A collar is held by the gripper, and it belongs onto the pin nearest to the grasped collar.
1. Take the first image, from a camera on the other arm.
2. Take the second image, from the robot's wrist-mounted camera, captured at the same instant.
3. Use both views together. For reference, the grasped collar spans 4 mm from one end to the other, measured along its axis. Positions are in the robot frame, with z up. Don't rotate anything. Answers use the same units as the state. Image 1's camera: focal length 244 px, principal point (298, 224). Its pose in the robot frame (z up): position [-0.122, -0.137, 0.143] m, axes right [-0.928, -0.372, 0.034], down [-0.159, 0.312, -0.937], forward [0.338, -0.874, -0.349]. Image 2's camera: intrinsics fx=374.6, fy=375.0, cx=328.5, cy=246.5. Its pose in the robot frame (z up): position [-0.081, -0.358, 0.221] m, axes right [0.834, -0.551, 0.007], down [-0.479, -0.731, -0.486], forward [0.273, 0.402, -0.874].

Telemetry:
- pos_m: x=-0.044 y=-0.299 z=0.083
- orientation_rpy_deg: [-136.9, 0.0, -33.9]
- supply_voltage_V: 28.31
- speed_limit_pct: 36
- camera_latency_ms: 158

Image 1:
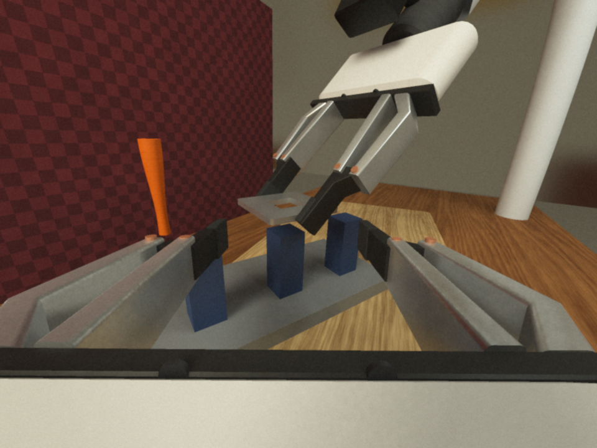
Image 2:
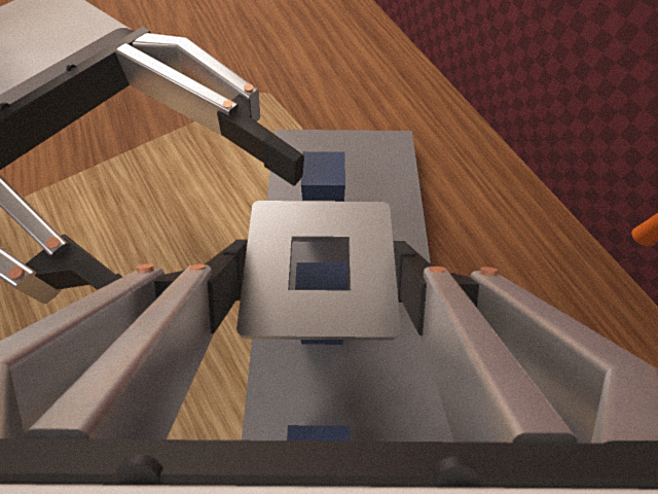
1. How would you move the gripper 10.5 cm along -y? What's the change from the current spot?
x=0.000 y=-0.105 z=0.000
